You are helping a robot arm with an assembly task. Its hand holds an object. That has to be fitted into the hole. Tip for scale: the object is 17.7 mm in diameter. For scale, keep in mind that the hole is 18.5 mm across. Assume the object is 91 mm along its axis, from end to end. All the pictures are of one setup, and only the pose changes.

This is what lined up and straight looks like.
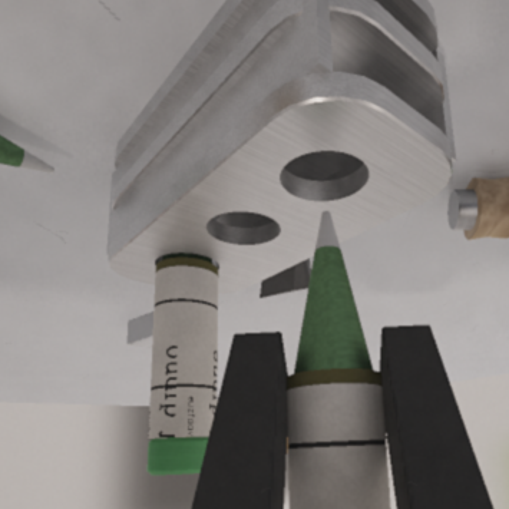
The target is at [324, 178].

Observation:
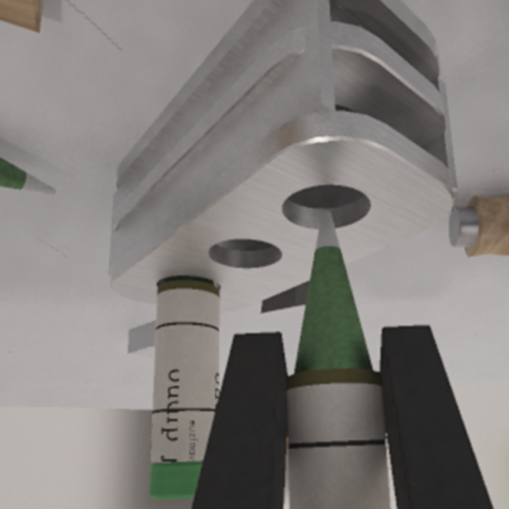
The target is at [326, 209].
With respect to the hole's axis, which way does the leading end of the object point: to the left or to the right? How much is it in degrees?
0°
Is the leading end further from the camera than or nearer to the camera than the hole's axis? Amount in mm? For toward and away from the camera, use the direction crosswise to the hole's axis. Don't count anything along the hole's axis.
2 mm nearer
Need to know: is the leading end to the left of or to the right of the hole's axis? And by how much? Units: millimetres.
0 mm
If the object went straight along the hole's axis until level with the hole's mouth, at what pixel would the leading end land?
[325, 204]

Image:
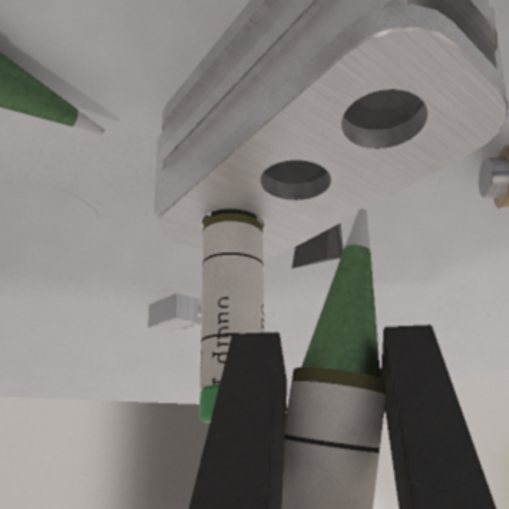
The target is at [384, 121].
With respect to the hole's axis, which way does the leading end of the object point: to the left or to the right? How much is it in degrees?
11° right
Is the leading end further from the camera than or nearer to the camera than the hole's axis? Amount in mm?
3 mm nearer
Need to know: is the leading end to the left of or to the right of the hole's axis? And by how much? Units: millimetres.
6 mm left
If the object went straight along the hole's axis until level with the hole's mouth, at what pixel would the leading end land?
[356, 116]

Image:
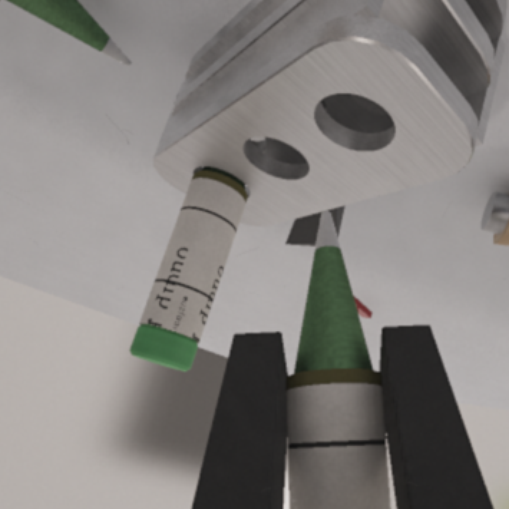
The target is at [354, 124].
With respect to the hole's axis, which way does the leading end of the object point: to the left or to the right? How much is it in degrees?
17° left
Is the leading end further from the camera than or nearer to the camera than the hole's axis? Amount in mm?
4 mm nearer
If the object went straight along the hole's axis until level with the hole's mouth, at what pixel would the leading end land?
[355, 113]

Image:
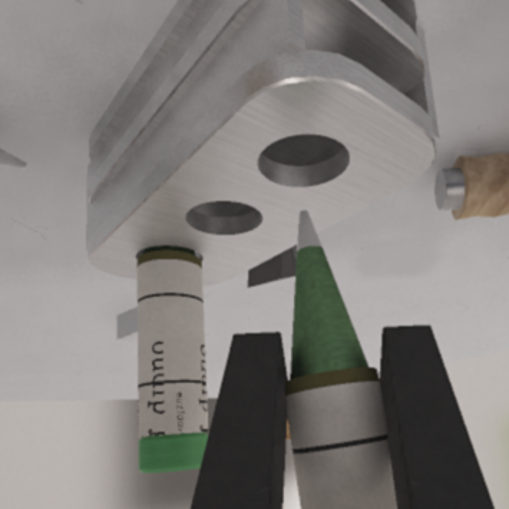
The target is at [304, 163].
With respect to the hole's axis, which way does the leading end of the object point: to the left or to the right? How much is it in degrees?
4° left
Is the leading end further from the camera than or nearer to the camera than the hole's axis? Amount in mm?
2 mm further
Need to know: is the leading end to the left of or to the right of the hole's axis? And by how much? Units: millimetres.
1 mm left
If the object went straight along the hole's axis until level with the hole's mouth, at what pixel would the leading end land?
[300, 169]

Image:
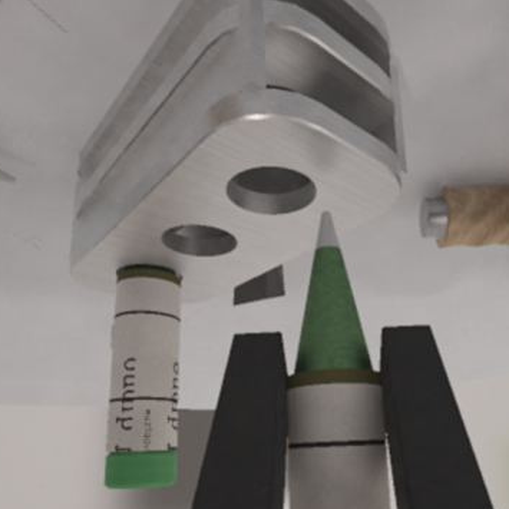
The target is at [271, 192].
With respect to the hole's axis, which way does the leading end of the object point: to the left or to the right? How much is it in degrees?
0°
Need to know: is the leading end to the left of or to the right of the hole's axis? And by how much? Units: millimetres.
11 mm right
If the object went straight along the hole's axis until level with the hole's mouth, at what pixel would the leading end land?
[325, 191]

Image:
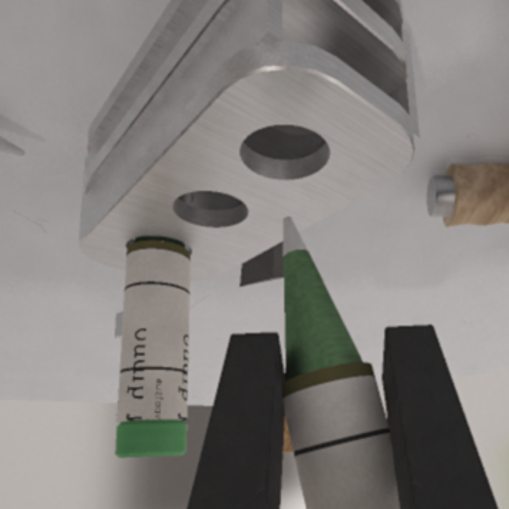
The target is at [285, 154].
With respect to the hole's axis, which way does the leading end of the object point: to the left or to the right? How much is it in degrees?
11° left
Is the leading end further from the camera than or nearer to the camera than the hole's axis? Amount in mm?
2 mm further
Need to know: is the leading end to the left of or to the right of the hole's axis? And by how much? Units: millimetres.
0 mm
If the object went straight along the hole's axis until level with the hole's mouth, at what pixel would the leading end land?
[285, 161]

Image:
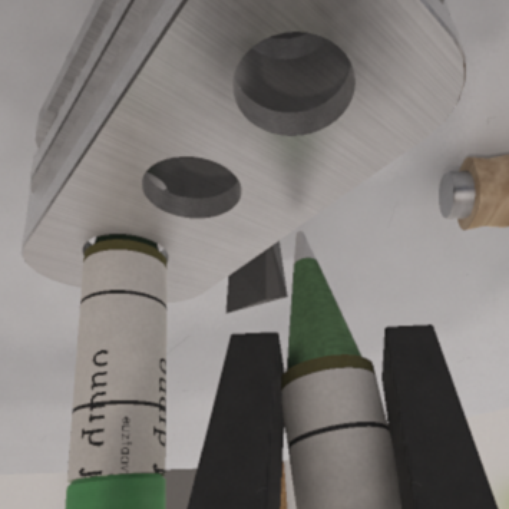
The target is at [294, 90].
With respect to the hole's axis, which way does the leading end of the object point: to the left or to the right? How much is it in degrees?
4° left
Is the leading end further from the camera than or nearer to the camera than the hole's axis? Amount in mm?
34 mm further
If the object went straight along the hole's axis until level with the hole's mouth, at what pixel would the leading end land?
[298, 219]
